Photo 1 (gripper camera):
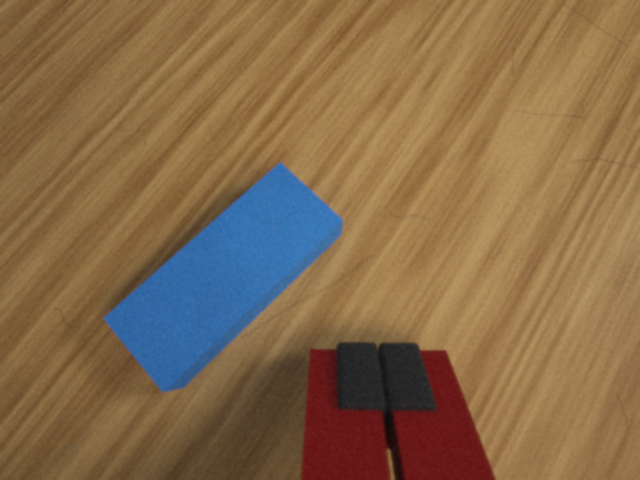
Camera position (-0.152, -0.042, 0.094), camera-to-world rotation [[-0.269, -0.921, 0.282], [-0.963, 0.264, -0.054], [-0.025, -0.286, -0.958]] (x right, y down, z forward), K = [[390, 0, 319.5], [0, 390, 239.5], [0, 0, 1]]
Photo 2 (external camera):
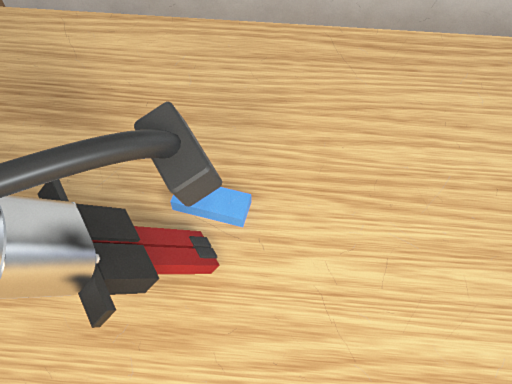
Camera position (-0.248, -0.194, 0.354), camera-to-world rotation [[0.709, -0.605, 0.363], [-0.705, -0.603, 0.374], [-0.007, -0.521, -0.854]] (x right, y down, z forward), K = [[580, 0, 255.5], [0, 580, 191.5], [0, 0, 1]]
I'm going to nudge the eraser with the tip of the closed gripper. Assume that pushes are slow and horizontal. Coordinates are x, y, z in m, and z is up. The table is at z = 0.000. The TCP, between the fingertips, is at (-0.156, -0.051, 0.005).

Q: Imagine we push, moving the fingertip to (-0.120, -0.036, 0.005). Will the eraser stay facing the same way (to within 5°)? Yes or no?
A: No

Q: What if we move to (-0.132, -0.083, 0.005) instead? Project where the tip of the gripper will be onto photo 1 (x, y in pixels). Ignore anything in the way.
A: (469, 223)
